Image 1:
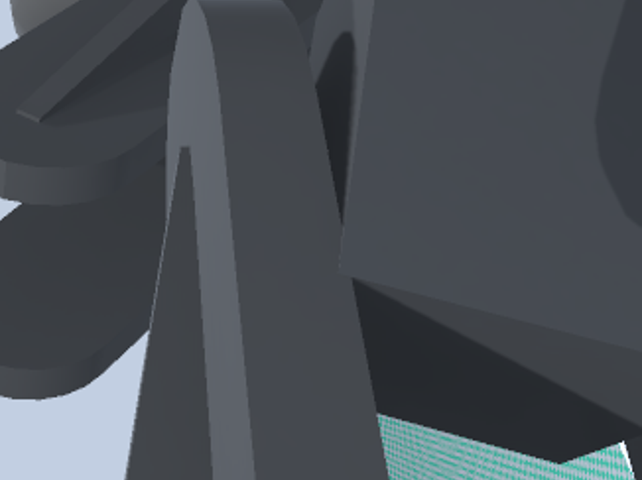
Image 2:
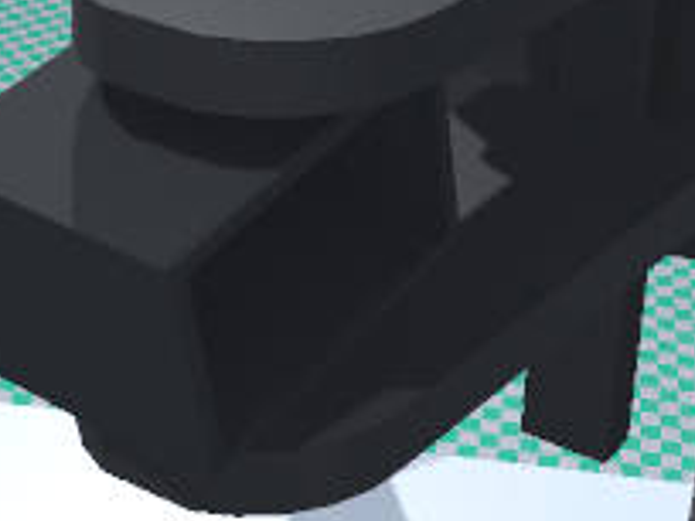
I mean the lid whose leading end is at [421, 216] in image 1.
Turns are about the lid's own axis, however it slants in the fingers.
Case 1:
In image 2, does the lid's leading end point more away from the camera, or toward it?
Toward
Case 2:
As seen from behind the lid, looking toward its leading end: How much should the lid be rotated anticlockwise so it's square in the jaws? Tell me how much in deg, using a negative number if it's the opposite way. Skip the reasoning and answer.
15
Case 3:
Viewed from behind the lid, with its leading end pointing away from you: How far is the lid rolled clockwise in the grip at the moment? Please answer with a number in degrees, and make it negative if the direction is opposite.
15
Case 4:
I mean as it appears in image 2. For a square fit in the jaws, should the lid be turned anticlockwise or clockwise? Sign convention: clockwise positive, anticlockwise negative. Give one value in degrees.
15
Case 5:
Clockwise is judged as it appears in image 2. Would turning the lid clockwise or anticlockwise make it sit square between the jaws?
Clockwise
